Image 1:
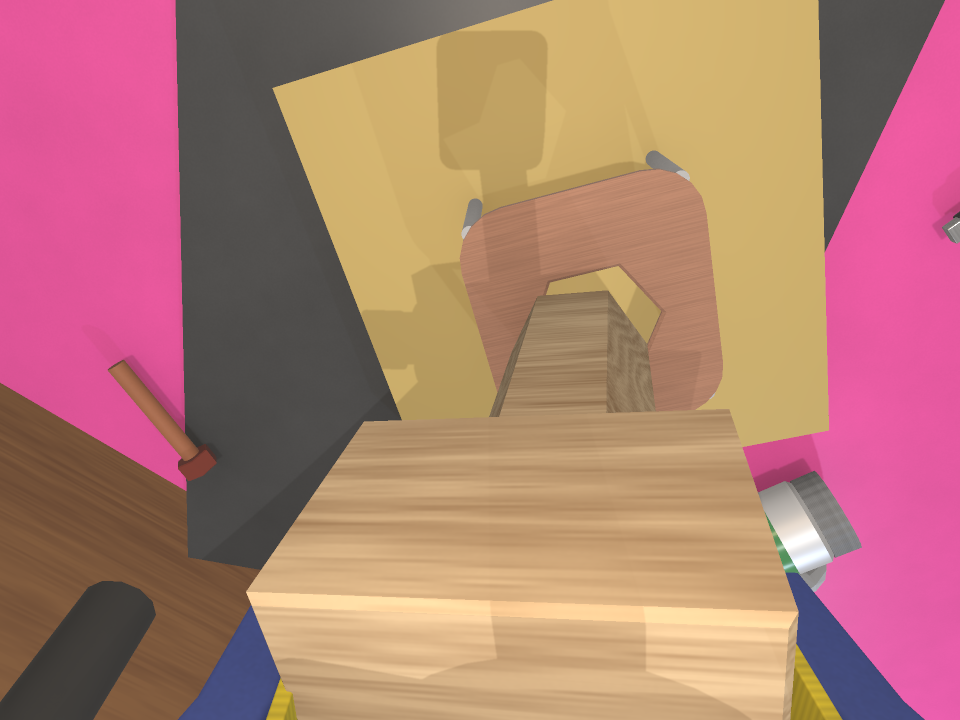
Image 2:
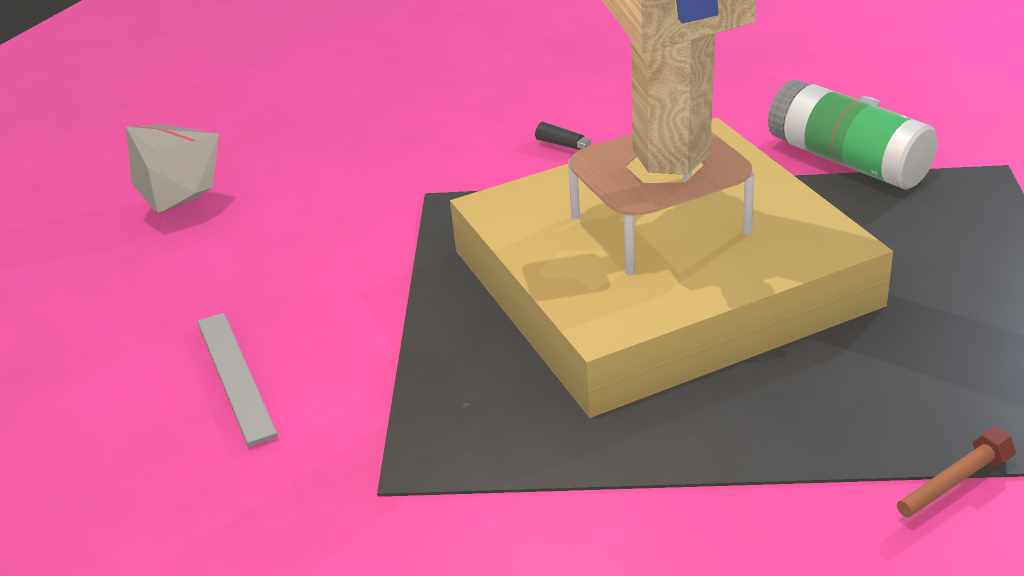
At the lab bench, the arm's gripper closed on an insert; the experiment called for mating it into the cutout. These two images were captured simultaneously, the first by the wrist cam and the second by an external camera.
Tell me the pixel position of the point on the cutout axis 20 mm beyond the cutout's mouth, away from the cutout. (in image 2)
(664, 130)

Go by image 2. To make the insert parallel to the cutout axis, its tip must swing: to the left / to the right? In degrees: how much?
Right, 1 degree

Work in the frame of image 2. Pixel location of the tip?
(671, 153)

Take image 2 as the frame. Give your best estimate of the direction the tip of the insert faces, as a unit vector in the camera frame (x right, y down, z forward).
[0.08, 0.70, 0.71]

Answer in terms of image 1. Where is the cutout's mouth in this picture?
(595, 328)

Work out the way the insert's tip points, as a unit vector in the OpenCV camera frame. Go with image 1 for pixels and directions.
[0.19, -0.42, 0.89]

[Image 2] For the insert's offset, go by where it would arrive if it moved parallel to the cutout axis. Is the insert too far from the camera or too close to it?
Too close to the camera, by 5.6 mm.

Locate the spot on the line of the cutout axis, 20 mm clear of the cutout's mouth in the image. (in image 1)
(604, 357)

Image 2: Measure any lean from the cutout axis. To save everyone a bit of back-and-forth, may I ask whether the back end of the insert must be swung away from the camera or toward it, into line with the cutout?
Away

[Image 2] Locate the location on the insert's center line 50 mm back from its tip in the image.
(672, 74)

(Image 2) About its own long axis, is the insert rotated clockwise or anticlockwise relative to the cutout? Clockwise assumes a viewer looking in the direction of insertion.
Clockwise

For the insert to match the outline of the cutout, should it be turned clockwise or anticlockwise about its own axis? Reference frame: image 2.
Anticlockwise

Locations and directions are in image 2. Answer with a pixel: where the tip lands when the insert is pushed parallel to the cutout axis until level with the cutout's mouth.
(671, 168)

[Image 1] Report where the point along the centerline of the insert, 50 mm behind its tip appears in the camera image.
(567, 436)

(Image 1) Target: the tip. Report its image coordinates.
(577, 346)

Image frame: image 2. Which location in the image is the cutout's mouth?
(664, 163)

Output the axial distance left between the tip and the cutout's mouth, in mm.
9.3 mm

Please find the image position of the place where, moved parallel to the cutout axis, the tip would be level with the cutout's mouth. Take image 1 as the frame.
(574, 333)

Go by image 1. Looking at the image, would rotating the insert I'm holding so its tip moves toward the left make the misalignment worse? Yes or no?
No

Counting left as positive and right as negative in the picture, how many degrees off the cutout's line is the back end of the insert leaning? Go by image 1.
8°
